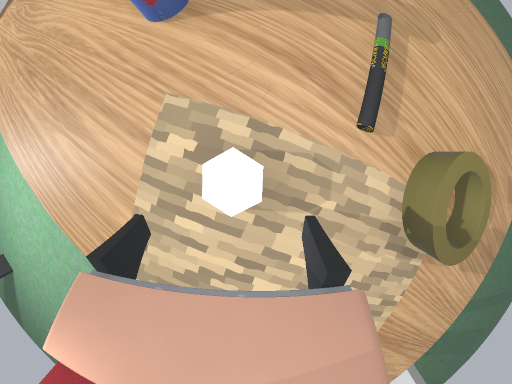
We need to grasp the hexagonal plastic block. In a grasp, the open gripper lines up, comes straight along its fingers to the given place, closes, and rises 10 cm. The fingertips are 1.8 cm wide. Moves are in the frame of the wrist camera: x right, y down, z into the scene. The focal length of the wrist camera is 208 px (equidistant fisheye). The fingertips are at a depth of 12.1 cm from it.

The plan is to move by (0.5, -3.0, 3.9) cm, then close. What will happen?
It's held firmly, and lifts cleanly.

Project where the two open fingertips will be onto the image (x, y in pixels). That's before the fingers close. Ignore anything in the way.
(175, 180) and (299, 179)

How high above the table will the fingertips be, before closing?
1.3 cm
